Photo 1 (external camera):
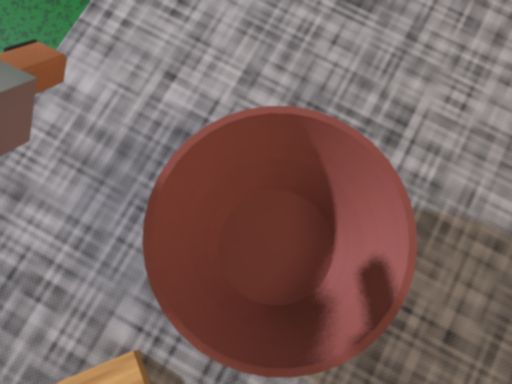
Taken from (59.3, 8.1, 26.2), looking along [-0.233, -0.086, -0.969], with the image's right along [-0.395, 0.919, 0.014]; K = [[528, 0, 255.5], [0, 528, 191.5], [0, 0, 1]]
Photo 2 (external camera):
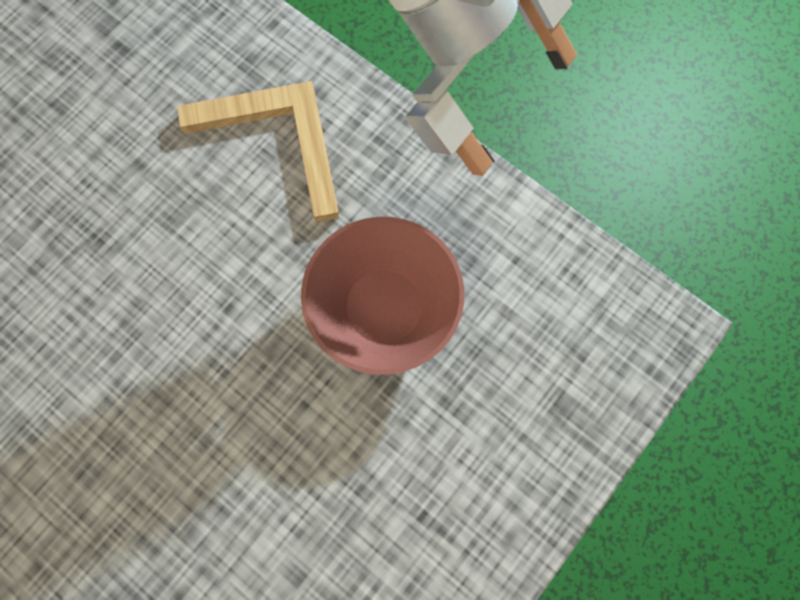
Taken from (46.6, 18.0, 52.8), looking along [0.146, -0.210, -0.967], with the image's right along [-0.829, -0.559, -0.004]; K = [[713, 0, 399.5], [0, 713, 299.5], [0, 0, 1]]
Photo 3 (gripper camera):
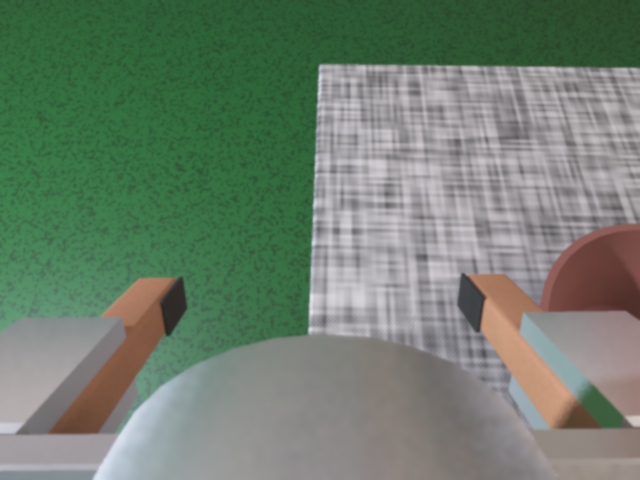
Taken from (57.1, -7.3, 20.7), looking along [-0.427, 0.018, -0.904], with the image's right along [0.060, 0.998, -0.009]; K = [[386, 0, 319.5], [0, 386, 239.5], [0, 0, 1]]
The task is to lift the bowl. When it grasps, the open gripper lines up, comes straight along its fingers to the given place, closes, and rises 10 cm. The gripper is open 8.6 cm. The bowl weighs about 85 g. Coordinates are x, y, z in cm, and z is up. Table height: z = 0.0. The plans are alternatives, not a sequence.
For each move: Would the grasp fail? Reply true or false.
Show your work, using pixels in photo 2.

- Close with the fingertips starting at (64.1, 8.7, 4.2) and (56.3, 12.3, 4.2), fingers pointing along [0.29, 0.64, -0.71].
Open fingertips: (273, 237) and (333, 336)
Their height above the table: 4.2 cm
Way in: clear.
The fingers overlap it by 0.6 cm from their tips.
They meet a corner or a slope.
That's too steep for friction to hold.
Answer: true

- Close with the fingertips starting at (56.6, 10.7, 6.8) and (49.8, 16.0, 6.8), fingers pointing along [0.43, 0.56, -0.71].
Open fingertips: (339, 307) and (379, 431)
Their height above the table: 6.8 cm
Way in: clear.
Between the pads: nothing. They close 3.1 cm short of it.
Answer: true
